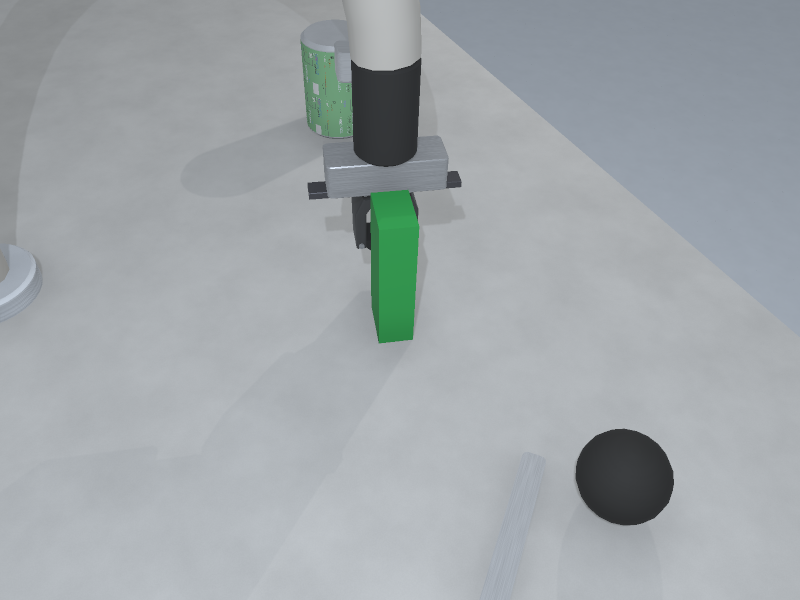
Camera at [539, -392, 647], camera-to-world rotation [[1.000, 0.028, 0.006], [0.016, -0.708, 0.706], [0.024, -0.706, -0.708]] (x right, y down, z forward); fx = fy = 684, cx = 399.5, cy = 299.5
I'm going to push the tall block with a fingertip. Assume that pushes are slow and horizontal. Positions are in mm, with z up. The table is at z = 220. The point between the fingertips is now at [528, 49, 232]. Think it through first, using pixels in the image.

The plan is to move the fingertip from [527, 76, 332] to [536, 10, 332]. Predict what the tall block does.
Center of mass: [392, 270]
Path: [384, 165] to [393, 216]
The push is 112 mm up, and the edge of the base is 22 mm past the center of mass.
Tipping takes table friction over about 0.2, and most tables have more.
Answer: It starts to tip over.
